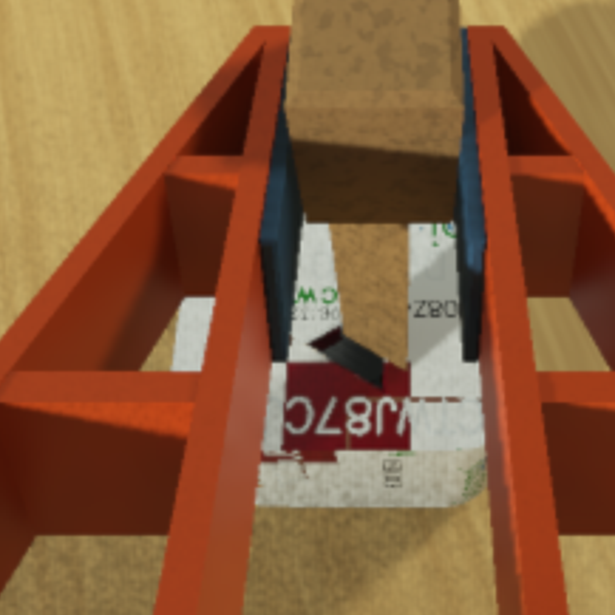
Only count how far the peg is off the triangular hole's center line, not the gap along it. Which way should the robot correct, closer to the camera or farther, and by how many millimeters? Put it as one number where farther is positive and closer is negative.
-1 mm
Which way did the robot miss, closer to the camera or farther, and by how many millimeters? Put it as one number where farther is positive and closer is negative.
+1 mm
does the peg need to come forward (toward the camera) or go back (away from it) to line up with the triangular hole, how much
forward, 1 mm
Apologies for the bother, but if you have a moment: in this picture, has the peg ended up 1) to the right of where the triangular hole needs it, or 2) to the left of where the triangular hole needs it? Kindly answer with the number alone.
1
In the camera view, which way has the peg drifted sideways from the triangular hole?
To the right
